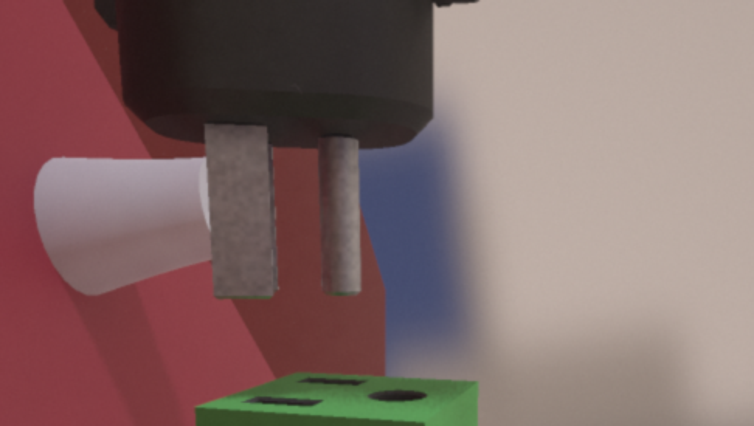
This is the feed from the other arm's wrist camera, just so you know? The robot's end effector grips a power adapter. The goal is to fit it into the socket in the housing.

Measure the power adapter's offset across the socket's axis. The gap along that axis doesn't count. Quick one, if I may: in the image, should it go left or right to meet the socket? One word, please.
right
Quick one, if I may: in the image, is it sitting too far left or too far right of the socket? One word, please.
left
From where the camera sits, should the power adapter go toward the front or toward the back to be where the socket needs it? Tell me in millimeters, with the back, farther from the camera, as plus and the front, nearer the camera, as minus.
-7 mm
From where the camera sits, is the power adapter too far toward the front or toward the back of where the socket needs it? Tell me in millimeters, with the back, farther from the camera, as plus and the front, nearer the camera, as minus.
+7 mm
